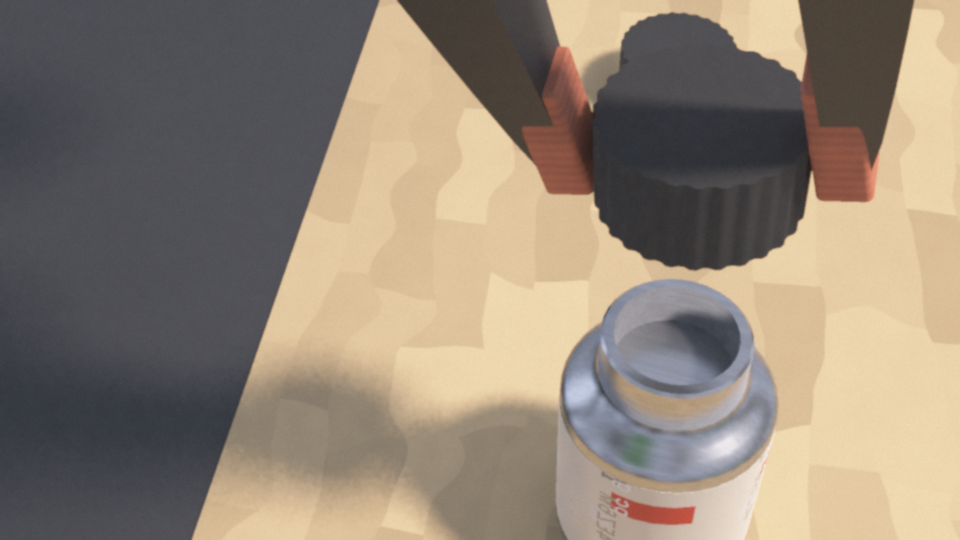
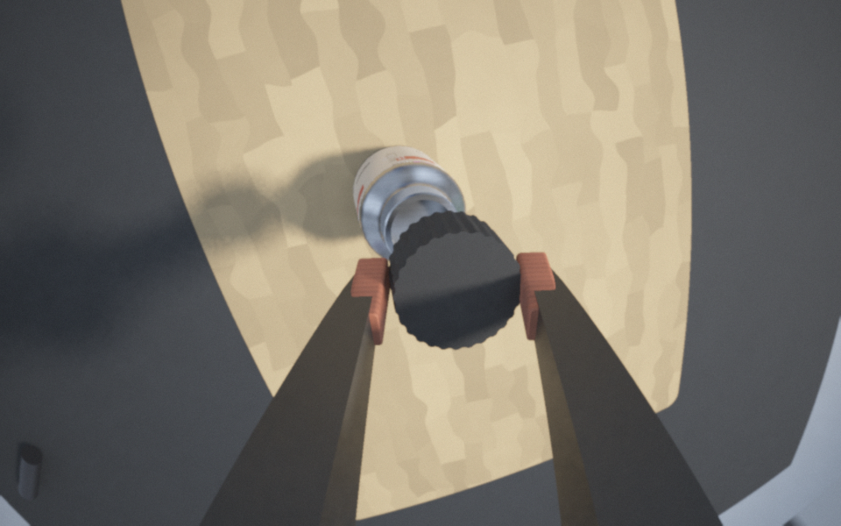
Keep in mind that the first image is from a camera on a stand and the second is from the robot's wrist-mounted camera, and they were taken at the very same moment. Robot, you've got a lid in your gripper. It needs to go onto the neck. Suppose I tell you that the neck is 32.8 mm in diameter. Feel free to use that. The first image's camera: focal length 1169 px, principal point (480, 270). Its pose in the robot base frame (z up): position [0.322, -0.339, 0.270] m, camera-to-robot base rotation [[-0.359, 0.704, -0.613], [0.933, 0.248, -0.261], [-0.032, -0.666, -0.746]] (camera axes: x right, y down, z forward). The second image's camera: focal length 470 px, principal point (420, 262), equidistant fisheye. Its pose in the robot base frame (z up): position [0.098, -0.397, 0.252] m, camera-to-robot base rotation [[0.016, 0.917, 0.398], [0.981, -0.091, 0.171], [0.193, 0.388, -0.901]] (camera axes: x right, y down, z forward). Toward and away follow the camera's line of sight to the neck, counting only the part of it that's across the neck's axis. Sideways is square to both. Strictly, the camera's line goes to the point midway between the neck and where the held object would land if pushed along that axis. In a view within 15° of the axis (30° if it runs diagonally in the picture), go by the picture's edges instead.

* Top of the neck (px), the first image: (677, 334)
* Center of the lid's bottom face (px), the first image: (698, 193)
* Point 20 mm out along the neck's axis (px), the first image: (686, 272)
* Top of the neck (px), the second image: (423, 231)
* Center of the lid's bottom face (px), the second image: (447, 267)
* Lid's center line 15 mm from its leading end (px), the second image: (456, 286)
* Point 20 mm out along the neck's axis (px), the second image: (433, 248)
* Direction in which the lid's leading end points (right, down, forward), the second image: [-0.14, -0.40, 0.91]
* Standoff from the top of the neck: 40.7 mm
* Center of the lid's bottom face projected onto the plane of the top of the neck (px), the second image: (422, 227)
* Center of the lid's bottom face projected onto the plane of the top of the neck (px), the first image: (678, 329)

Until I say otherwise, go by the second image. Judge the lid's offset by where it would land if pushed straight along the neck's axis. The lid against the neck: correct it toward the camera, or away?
away

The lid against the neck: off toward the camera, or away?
toward the camera

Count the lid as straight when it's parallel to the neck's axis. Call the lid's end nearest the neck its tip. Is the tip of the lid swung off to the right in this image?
Yes.

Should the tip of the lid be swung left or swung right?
It should be swung left.

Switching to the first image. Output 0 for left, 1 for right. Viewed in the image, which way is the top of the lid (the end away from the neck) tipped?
0

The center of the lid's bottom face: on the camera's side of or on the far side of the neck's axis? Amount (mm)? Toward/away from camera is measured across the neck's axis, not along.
1.4 mm to the far side

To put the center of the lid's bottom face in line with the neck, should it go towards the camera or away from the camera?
Towards
